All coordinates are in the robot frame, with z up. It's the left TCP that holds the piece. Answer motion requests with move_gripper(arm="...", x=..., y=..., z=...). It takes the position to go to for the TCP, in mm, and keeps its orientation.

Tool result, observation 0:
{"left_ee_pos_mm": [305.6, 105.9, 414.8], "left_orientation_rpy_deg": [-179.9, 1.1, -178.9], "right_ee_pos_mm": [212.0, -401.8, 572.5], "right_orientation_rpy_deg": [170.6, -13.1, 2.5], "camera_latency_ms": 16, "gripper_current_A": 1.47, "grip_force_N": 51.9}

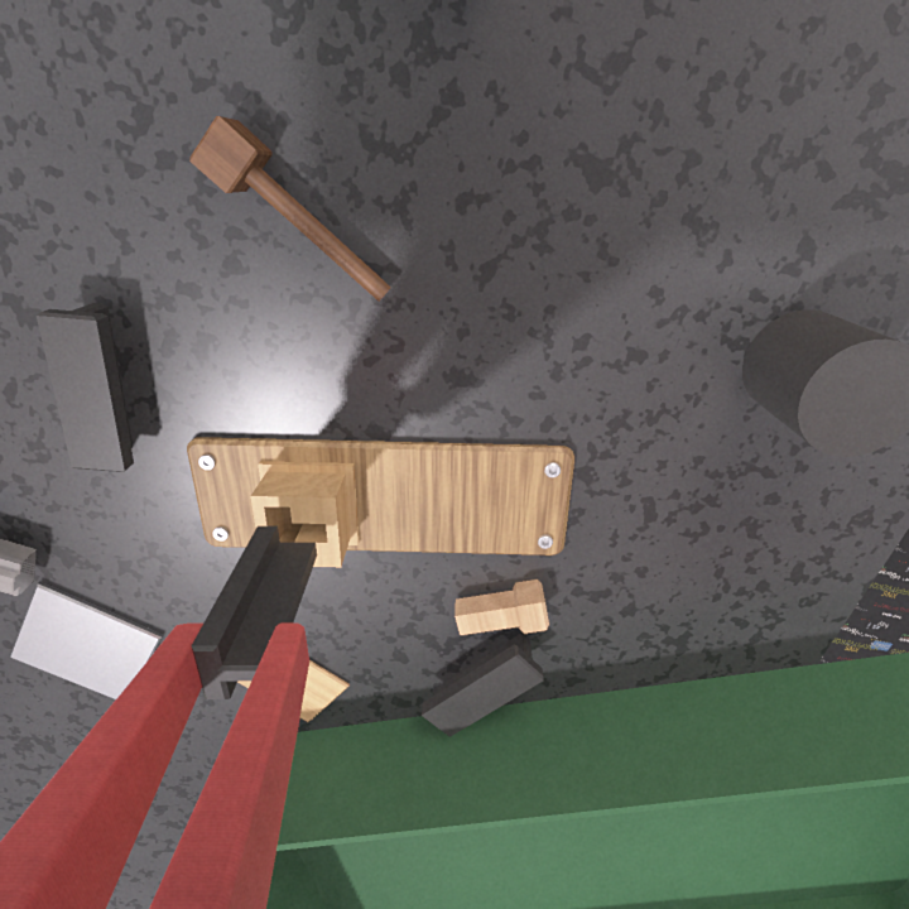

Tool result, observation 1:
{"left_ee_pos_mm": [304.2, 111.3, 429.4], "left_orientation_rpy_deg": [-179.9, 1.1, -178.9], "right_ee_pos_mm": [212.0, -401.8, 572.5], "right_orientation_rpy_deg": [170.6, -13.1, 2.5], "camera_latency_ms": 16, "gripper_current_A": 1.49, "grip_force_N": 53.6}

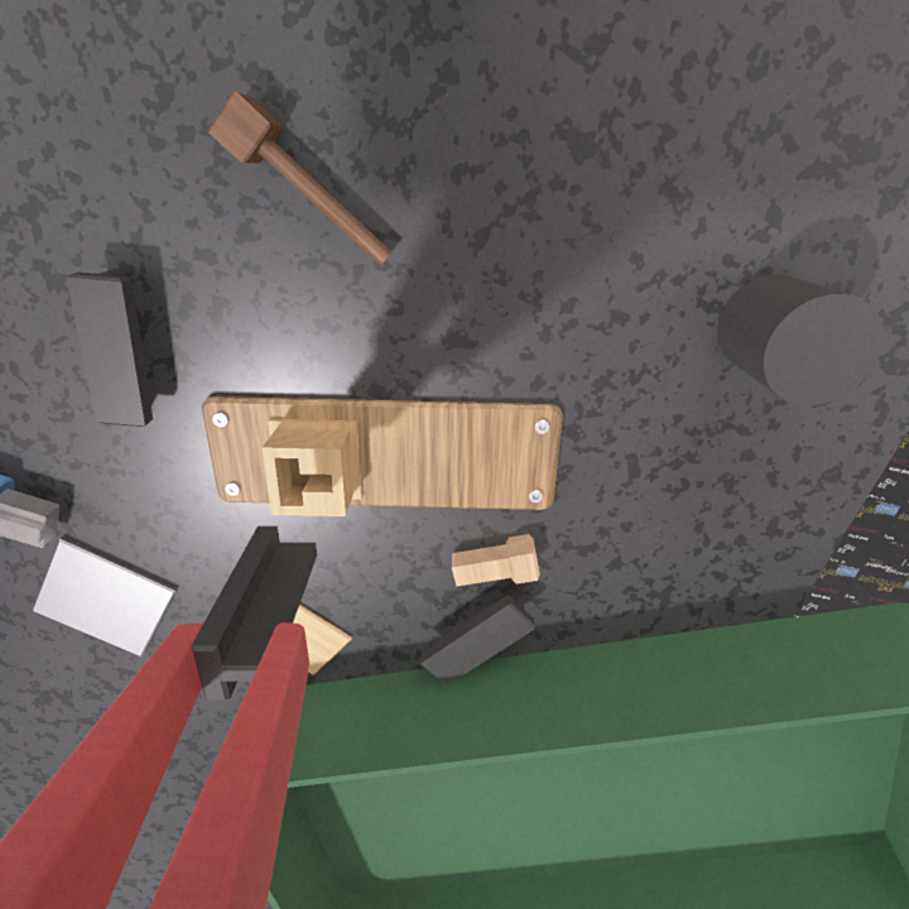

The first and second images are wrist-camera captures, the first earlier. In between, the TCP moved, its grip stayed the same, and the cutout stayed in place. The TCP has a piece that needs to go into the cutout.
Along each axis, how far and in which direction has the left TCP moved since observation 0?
[-1.4, 5.4, 14.6]
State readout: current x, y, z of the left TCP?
[304.2, 111.3, 429.4]
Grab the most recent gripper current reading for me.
1.49 A
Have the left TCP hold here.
move_gripper(arm="left", x=304.2, y=111.3, z=429.4)
